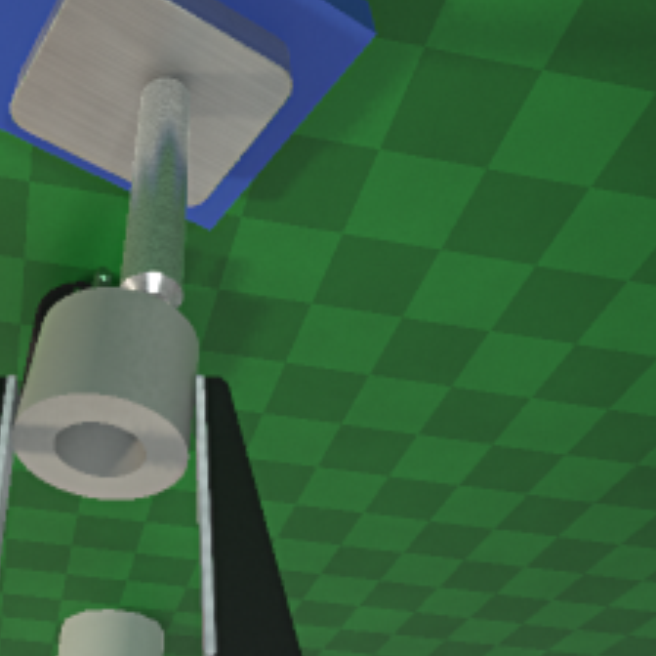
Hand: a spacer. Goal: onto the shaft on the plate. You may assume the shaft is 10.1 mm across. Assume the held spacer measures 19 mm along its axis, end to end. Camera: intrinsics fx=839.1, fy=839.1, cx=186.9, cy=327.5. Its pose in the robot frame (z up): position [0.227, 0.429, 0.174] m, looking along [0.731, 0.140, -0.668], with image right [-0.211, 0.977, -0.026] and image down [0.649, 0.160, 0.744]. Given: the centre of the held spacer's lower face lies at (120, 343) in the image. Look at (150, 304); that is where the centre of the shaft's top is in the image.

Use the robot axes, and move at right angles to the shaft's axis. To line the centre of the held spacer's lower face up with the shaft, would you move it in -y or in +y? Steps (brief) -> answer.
Move right ≈ 4.0 mm, along [-0.11, 0.99, 0.00]
Move away from the camera ≈ 1.0 mm, along [0.99, 0.11, 0.00]
y: 4.0 × 0.99 + 1.0 × 0.11 = 4.1 mm
So: +y

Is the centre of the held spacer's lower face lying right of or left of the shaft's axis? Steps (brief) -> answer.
Leading end at (120, 343), shaft at (150, 304)
Gap along the axis ≈ 9.3 mm
Pushed straight on, it lands at (125, 298)
Its miss has a component of 25.5 px left
Scale that way ≈ 6.45 px/mm
Offset = 25.5 / 6.45 = 4.0 mm
So: left

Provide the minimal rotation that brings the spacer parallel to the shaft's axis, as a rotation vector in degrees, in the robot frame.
[-4, 1, 0]

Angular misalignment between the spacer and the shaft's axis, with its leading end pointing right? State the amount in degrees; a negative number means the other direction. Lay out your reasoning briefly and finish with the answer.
Leading end at (120, 343)
10 mm back along its center line: (110, 396)
If it were straight, that would be at (114, 397)
The difference has a component of 4.5 px left
At about 7.21 px/mm, that's 4.5 / 7.21 = 0.6 mm
Its rear end leans asin(0.6 / 10) = 3° that way, so its leading end points right
So: 3

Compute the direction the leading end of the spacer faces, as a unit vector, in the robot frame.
[0.02, 0.07, -1.00]

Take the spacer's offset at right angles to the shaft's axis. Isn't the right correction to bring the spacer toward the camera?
No

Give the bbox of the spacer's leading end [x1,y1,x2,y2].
[41, 285, 199, 394]

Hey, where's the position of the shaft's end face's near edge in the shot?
(151, 291)

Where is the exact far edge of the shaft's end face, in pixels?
(148, 317)

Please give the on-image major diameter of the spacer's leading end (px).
159 px

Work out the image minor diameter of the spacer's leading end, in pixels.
106 px

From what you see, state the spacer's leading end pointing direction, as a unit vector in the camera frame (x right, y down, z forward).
[0.08, -0.72, 0.69]
